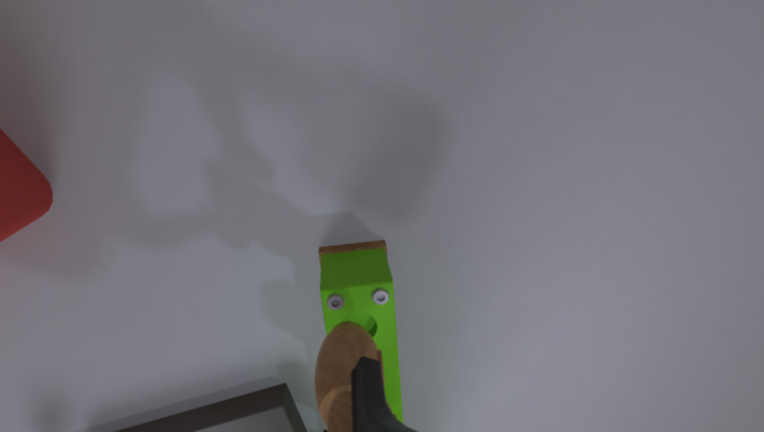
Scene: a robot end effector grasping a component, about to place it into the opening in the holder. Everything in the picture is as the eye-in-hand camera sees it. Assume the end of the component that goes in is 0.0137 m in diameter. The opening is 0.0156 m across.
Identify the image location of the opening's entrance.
x=358, y=328

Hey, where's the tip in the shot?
x=348, y=335

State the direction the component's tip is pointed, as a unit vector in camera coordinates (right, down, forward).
[-0.09, -0.33, 0.94]

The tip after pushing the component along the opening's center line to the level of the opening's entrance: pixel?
x=347, y=323

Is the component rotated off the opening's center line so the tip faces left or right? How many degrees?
1° right

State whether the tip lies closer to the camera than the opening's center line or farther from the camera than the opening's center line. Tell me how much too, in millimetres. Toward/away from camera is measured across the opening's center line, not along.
2.6 mm closer

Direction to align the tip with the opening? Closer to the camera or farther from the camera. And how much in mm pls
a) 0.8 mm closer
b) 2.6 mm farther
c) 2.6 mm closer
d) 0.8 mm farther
b
